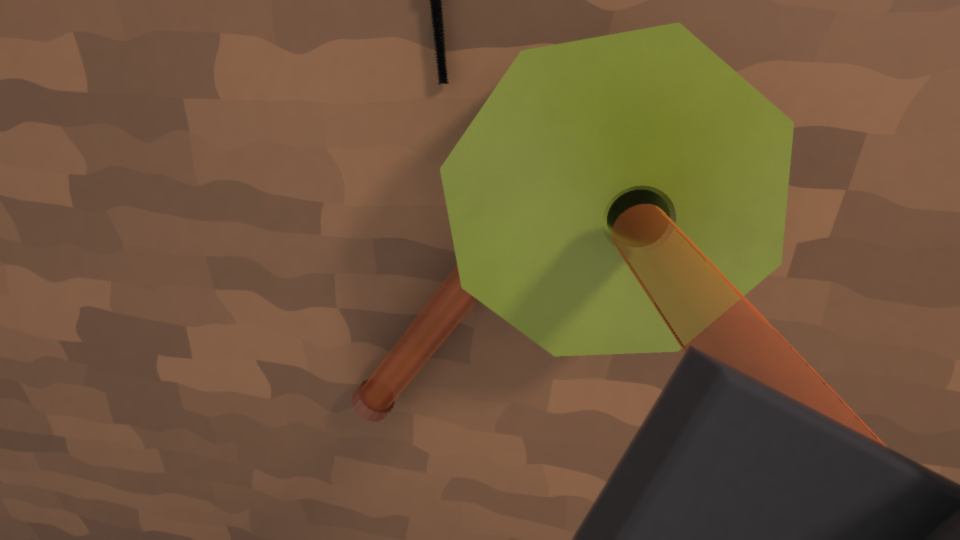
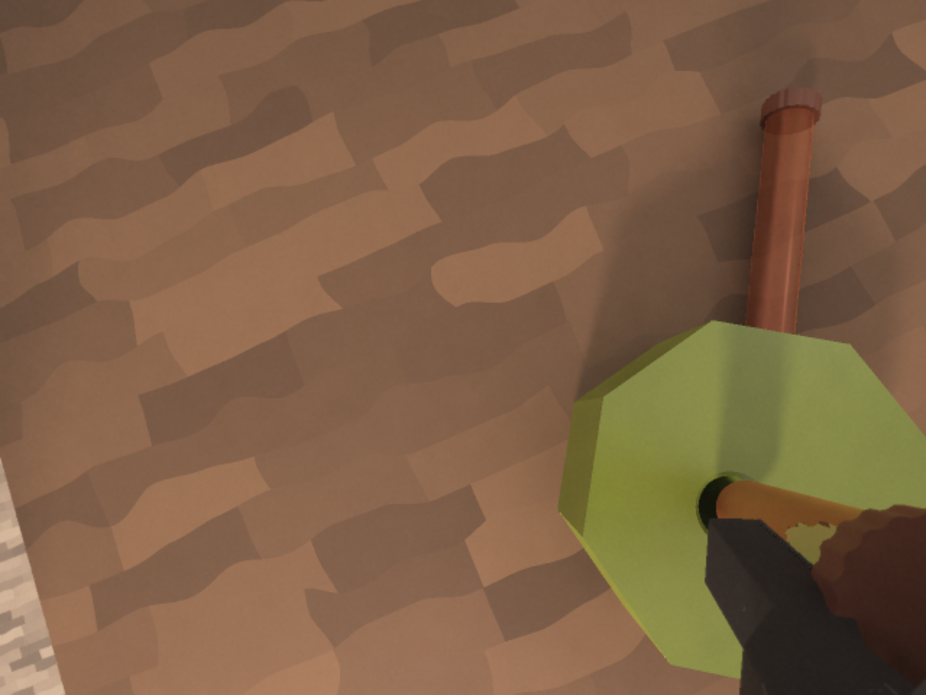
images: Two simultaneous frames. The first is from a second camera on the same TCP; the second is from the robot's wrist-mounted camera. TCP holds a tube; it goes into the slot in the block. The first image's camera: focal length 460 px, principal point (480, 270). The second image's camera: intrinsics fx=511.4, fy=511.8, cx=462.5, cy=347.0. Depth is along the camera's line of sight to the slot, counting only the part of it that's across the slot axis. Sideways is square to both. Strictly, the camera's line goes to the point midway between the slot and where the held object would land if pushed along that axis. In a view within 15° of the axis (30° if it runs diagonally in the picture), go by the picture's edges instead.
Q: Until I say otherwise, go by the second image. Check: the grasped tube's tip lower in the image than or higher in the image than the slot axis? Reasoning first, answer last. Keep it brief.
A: Tip at (748, 510), slot at (732, 509)
Gap along the axis ≈ 7.7 mm
Pushed straight in, it lands at (735, 506)
Its miss has a component of 3.5 px toward the top of the picture
Scale that way ≈ 3.19 px/mm
Offset = 3.5 / 3.19 = 1.1 mm
Answer: Higher
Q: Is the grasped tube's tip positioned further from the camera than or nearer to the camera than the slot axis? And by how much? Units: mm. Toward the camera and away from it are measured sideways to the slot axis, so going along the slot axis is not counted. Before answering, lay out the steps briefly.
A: The second image: tip at (748, 510), slot at (732, 509)
The first image: tip at (638, 228), slot at (638, 220)
Let g be the gap along the axis, d the offset away from the second image's camera, and s the offset downward in the second image
s ≈ -1.1 mm
In the second image it looks 4.0 mm out along the axis: 0.45 g + 0.89 d + 0.01 s = 4.0
In the first image it looks 2.1 mm out along the axis: 0.32 g - 0.92 d - 0.22 s = 2.1
Solving: g = 7.6 mm, d = 0.6 mm
Answer: 0.6 mm further
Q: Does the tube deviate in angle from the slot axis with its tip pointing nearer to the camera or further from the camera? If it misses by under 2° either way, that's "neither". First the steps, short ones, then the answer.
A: Tip at (748, 510)
50 mm back along its center line: (796, 536)
If it were straight, that would be at (876, 553)
The difference has a component of 74.0 px nearer to the camera
At about 5.05 px/mm, that's 74.0 / 5.05 = 14.7 mm
Its tail end leans asin(14.7 / 50) = 17° that way, so its tip points further from the camera
Answer: Further
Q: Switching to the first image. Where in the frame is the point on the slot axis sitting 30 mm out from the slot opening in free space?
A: (655, 251)
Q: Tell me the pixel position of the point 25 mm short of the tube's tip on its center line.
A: (671, 270)
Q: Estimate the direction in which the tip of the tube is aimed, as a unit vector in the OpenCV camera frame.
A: [-0.08, -0.54, 0.84]
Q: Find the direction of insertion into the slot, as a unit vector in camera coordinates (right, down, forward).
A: [0.16, -0.38, 0.91]
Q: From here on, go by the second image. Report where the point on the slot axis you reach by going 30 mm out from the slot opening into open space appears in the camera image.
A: (790, 529)
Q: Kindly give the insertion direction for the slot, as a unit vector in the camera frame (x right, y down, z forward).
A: [0.03, 0.14, 0.99]
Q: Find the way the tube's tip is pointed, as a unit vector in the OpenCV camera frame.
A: [0.32, 0.19, 0.93]
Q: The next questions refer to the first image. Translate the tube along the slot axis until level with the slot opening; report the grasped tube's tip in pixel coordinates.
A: (634, 221)
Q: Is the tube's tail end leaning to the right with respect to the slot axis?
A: Yes
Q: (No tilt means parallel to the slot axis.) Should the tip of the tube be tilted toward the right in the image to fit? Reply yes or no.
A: yes
